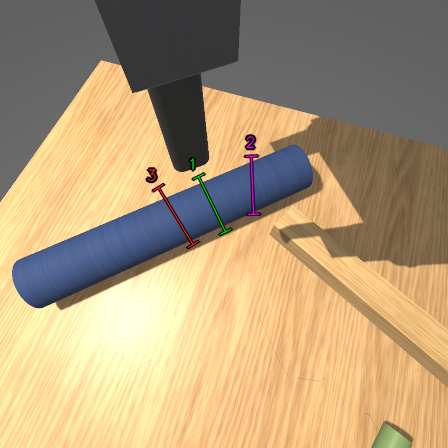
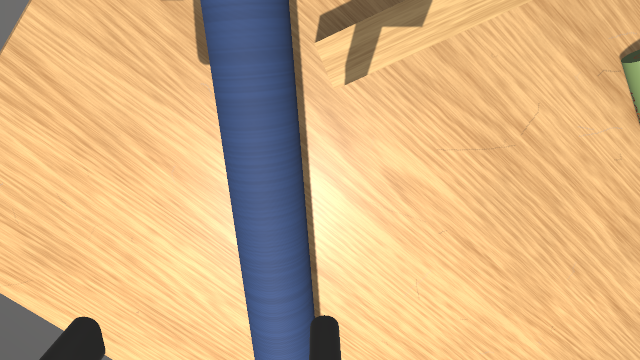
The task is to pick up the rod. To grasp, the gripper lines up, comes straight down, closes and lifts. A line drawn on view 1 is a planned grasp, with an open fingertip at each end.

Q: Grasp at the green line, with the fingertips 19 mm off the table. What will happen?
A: It's held firmly, and lifts cleanly.
